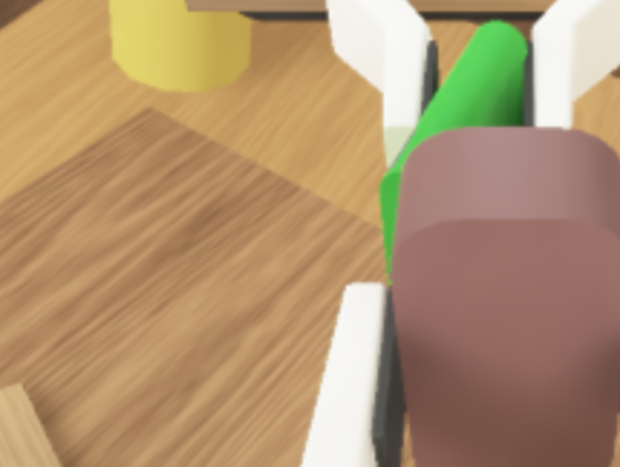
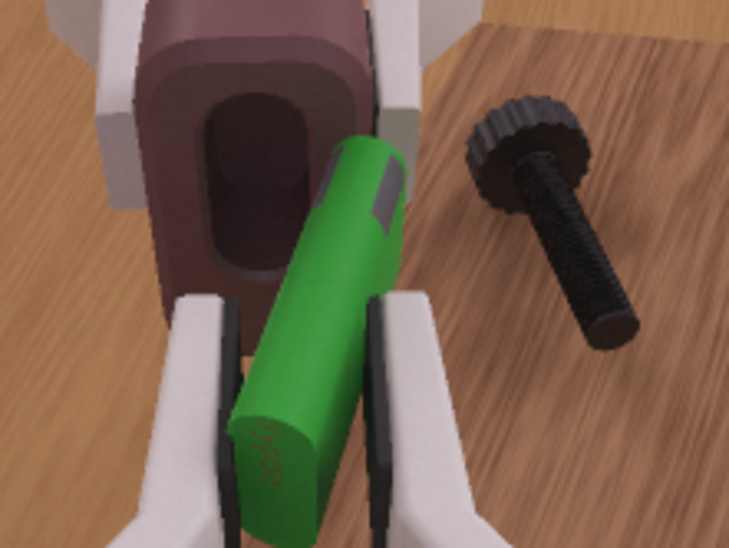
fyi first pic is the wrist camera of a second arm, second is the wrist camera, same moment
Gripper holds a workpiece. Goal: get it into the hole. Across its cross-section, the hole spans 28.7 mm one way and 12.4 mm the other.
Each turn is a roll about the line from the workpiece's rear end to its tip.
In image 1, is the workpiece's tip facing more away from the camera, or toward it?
Toward
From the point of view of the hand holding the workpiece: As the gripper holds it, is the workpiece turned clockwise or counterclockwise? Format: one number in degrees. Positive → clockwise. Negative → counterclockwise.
0
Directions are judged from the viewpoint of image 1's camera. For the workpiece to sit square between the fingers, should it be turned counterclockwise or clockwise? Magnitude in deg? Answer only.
0 degrees
